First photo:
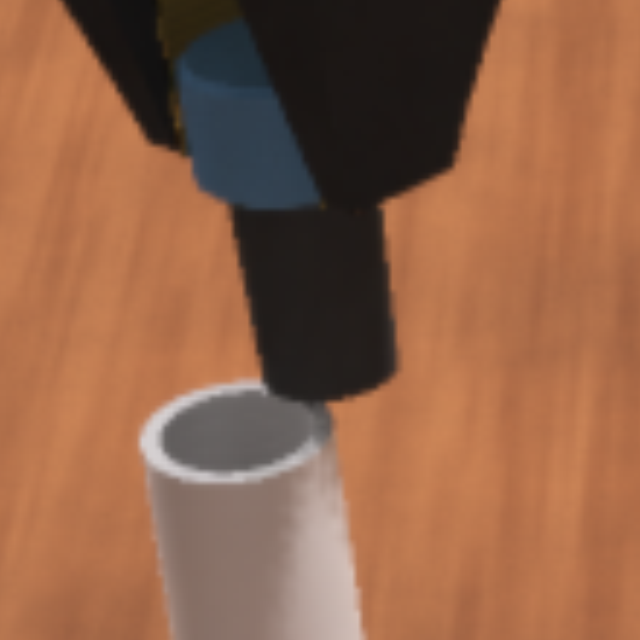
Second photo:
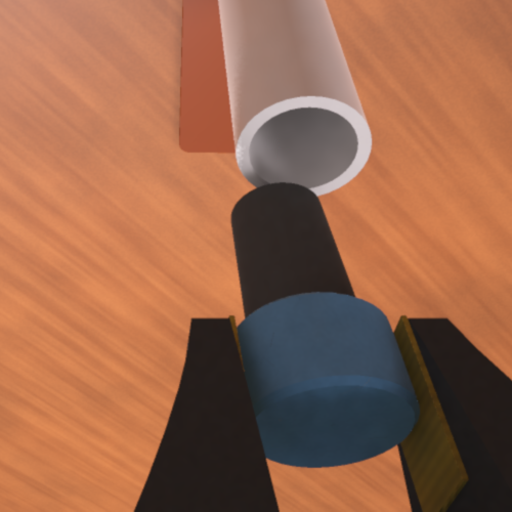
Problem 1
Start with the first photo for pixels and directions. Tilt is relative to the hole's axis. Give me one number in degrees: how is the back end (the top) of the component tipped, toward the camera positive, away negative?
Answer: -5°
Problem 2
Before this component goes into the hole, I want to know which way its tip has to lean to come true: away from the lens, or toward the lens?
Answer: Away from the lens
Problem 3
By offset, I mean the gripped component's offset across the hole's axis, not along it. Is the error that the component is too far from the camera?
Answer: Yes
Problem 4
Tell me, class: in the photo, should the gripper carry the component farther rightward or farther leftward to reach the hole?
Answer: It should carry it farther leftward.
